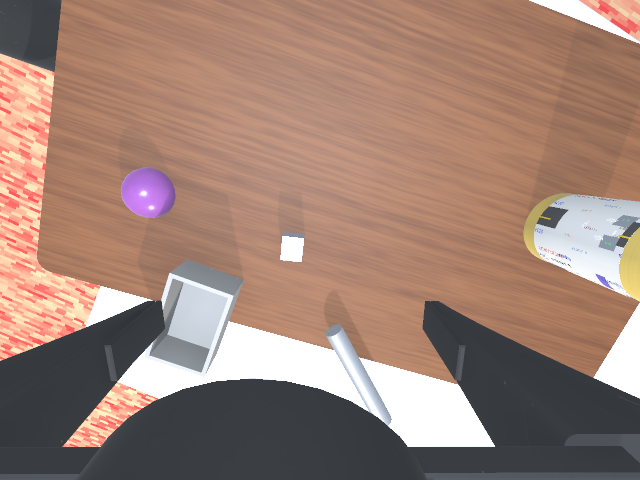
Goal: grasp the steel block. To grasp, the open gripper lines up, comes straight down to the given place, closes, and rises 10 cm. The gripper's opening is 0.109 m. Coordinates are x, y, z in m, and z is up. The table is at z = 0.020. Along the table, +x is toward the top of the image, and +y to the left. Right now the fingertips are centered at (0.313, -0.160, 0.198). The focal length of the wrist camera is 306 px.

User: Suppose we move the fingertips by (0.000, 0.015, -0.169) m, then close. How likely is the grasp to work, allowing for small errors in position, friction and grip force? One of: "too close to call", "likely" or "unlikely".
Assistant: too close to call

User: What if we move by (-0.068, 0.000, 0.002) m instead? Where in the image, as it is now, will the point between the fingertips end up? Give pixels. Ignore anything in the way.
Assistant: (296, 448)

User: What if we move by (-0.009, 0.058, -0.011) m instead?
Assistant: (170, 320)

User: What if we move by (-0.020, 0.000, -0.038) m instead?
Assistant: (300, 315)

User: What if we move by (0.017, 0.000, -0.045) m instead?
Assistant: (299, 247)
